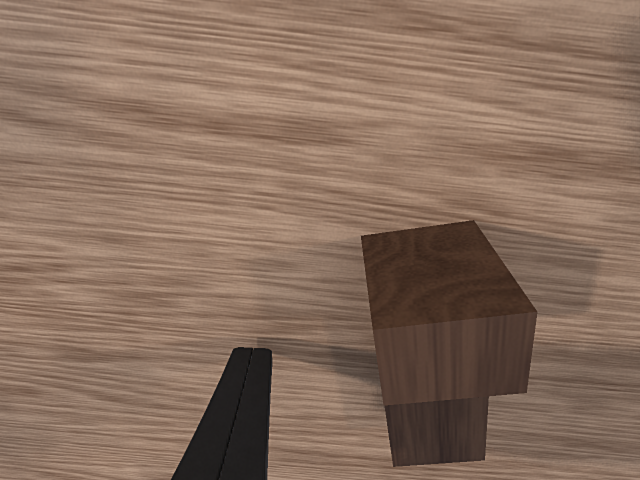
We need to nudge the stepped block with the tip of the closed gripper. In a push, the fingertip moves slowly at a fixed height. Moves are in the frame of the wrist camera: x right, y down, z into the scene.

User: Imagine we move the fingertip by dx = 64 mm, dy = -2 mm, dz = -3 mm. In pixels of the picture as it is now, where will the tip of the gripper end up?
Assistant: (456, 349)

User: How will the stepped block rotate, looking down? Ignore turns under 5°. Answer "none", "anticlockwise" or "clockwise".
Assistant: anticlockwise

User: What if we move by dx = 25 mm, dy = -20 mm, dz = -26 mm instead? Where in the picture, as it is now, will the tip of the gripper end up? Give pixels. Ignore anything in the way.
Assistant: (334, 303)

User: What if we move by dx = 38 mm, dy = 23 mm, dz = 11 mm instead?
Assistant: (366, 410)

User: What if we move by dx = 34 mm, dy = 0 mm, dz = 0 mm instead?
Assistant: (358, 353)
